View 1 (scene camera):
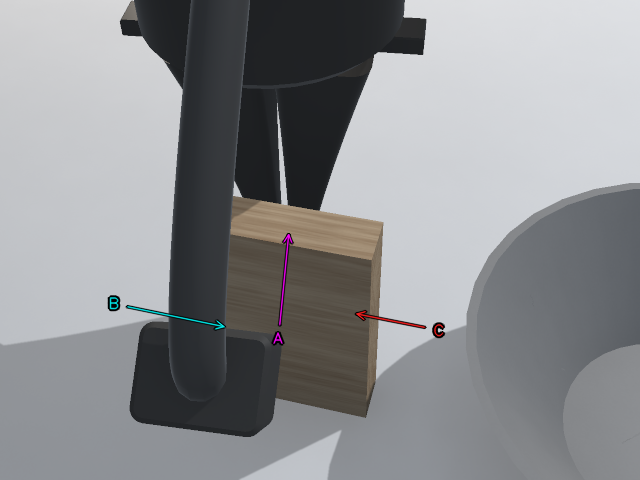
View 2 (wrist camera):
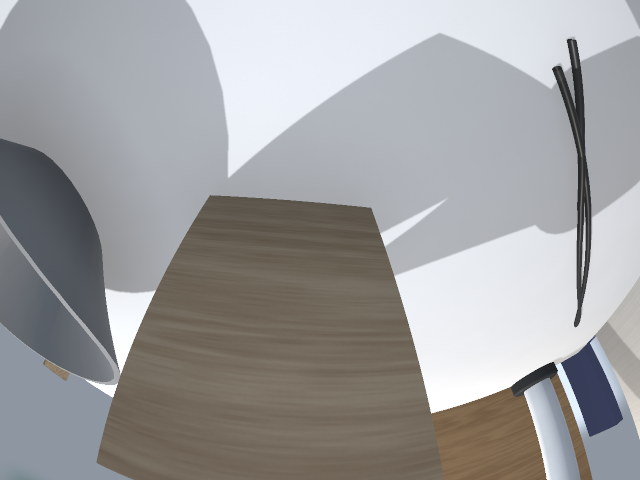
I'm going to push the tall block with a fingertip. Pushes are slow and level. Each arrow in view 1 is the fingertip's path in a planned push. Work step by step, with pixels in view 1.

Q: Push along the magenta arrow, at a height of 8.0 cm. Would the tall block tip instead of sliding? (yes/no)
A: Center of mass: (291, 312)
Path: (279, 325) to (288, 234)
The push is 8.0 cm up, and the edge of the base is 1.0 cm past the center of mass.
Tipping takes table friction over about 0.1, and most tables have more.
Answer: yes
